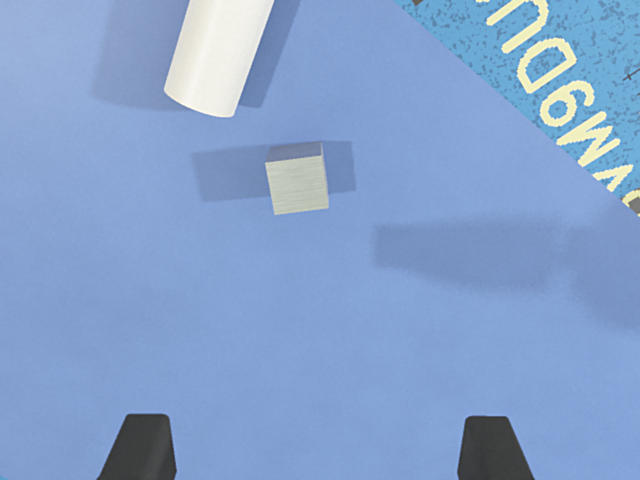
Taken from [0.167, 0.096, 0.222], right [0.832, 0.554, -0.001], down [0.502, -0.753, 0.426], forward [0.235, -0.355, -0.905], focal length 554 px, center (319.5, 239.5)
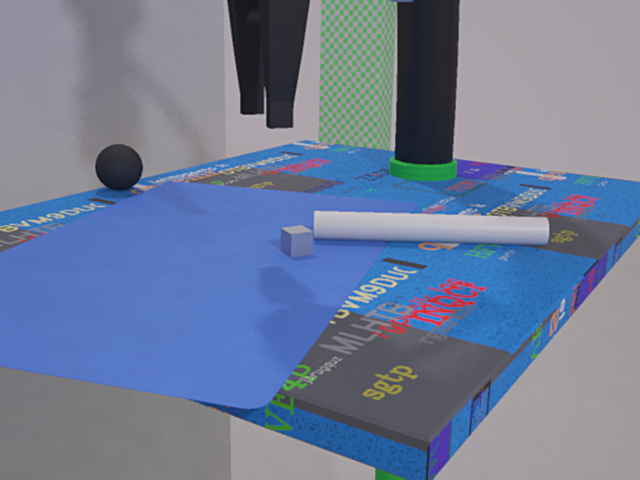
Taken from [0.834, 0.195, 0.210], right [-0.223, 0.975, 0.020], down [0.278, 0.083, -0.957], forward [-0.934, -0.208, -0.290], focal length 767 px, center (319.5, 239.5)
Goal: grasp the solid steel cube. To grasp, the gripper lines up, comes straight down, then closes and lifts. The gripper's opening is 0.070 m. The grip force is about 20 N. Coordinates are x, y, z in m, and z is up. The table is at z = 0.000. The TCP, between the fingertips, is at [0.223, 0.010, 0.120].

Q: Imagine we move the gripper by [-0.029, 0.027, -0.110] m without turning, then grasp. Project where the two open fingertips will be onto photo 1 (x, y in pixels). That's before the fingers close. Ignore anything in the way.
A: [207, 158] and [384, 159]

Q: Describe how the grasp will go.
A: It's held firmly, and lifts cleanly.
